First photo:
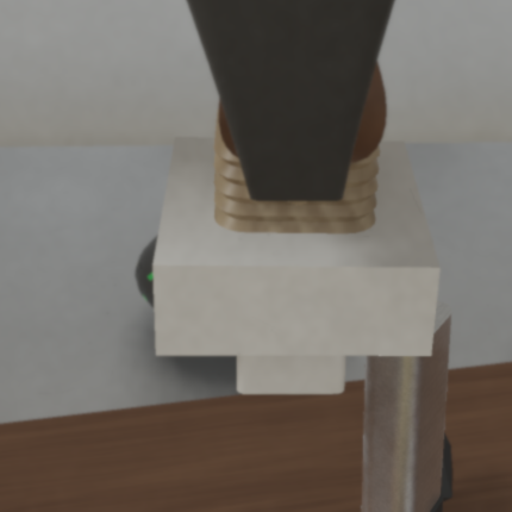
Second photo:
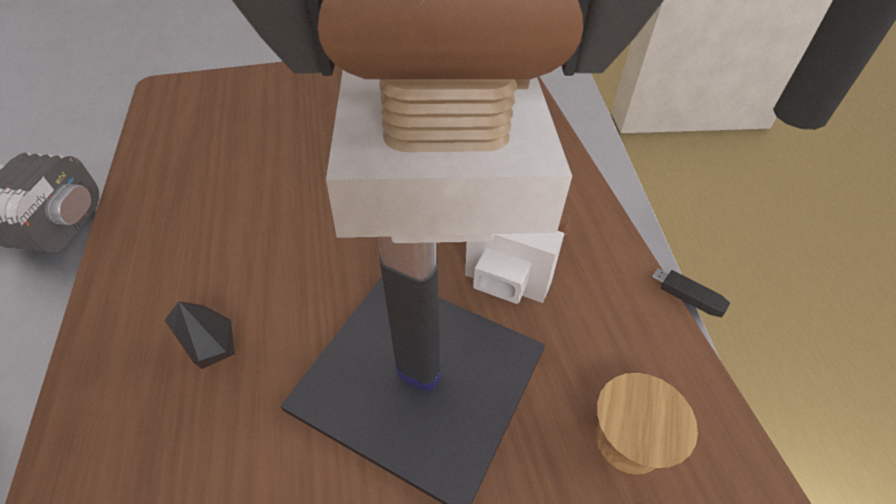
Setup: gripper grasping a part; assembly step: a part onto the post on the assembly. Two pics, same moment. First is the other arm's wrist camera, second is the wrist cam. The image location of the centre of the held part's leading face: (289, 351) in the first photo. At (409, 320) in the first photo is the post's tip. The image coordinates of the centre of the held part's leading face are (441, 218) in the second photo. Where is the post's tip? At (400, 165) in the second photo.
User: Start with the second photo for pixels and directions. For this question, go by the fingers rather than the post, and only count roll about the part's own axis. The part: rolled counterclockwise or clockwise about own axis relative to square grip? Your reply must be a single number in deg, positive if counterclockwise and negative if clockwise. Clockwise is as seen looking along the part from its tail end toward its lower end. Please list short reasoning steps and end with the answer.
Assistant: Across its lower end, its midline runs from (392, 219) to (490, 217)
Square in the fingers, that would run from (392, 216) to (490, 219)
So it's rolled about 4° counterclockwise
Answer: 4
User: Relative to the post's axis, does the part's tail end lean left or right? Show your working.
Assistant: Lower end at (441, 218)
50 mm back along its center line: (447, 39)
If it were straight, that would be at (439, 43)
The difference has a component of 7.7 px right
At about 4.97 px/mm, that's 7.7 / 4.97 = 1.5 mm
Its tail end leans asin(1.5 / 50) = 2° that way, so its lower end points left
Answer: right
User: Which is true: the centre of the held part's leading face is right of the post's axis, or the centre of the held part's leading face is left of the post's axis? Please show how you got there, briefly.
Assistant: Lower end at (441, 218), post at (400, 165)
Gap along the axis ≈ 0.8 mm
Pushed straight on, it lands at (441, 220)
Its miss has a component of 38.0 px right
Scale that way ≈ 3.45 px/mm
Offset = 38.0 / 3.45 = 11.0 mm
Answer: right
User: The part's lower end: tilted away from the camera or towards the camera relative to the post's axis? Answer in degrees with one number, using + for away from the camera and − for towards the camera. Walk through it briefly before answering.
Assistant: If it were straight, the part would be seen about 44° from end-on
It's seen about 46° from end-on
Its tail end leans 46 - 44 = 2° away from the camera, so its lower end points towards the camera
Answer: -2
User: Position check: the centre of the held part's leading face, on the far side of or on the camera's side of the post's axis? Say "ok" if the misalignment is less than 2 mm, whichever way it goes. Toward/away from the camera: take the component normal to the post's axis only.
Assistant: camera's side
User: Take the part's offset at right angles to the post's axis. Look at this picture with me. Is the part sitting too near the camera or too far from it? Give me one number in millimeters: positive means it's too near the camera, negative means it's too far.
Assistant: +23.9 mm
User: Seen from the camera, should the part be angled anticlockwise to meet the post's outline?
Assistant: No
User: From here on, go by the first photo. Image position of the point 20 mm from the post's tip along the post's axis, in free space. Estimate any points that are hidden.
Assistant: (413, 229)
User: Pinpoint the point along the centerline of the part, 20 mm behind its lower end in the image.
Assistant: (292, 256)
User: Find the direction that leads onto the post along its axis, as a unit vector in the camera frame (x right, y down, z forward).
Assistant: [-0.02, 0.90, 0.43]
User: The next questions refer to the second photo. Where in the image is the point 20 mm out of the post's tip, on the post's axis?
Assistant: (395, 109)
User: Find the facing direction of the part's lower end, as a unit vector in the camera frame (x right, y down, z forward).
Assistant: [-0.03, 0.67, 0.74]
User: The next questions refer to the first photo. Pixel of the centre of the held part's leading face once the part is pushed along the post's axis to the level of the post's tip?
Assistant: (289, 355)
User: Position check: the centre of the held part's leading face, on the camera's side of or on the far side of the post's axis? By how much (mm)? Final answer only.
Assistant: 13.2 mm to the camera's side
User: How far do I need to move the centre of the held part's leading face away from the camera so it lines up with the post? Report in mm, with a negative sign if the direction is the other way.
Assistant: 13.2
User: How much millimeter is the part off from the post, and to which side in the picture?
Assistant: 22.8 mm to the left
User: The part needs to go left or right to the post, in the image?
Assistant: Right
